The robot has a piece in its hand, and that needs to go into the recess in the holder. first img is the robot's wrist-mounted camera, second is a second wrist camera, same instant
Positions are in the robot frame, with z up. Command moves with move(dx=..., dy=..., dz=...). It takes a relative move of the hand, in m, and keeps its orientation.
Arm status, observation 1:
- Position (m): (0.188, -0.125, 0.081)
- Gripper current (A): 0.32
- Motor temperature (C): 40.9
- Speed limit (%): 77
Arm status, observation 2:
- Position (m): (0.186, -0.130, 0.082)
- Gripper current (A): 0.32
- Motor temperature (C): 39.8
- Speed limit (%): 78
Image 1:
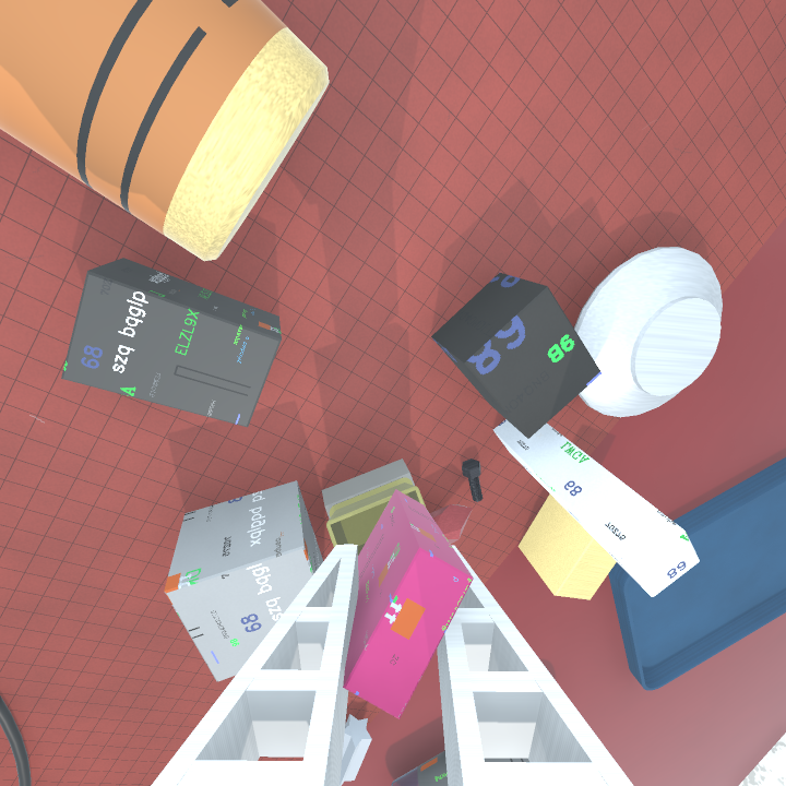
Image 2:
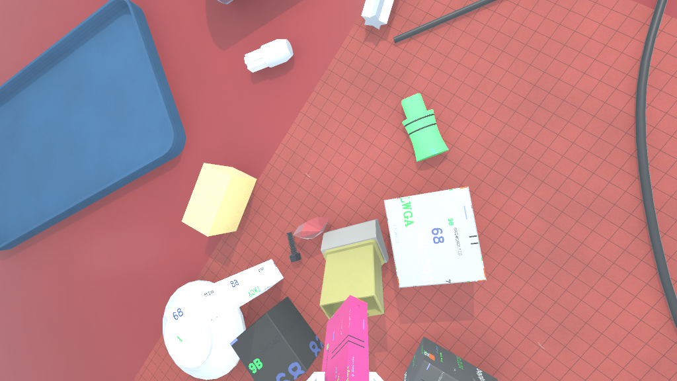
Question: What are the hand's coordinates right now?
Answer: (0.186, -0.130, 0.082)
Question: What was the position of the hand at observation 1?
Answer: (0.188, -0.125, 0.081)
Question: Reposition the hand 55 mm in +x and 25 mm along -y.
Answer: move(dx=0.055, dy=-0.025, dz=0.000)
